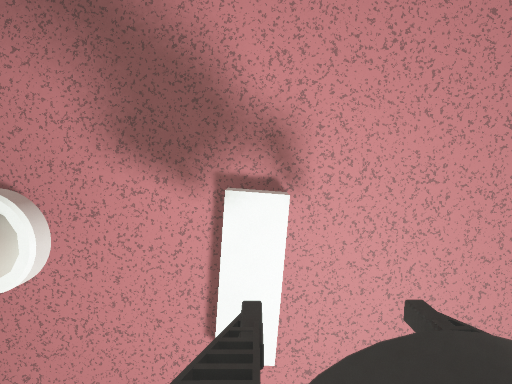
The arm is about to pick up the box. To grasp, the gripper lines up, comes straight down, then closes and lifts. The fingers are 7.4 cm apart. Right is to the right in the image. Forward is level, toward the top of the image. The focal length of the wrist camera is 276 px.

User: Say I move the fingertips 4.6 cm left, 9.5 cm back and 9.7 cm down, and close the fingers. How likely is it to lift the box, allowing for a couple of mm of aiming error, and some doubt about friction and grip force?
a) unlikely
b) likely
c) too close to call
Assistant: c
